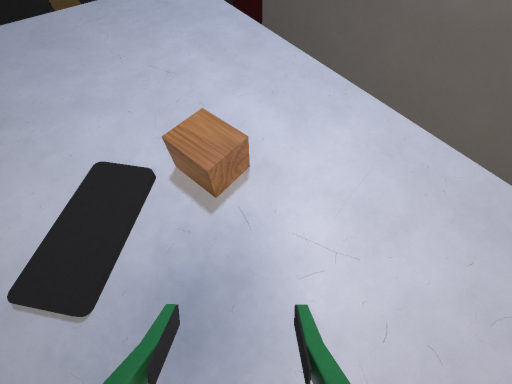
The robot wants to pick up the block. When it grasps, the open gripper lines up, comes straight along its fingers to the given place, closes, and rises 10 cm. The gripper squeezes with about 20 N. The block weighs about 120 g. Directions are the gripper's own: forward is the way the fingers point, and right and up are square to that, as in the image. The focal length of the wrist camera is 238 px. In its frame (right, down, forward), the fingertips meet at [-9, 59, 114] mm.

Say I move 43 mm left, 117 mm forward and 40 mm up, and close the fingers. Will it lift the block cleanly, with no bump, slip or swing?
No

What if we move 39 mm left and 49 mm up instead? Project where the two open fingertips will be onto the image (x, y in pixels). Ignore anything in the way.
[79, 217] and [206, 217]

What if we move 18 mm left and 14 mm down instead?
[145, 337] and [257, 338]
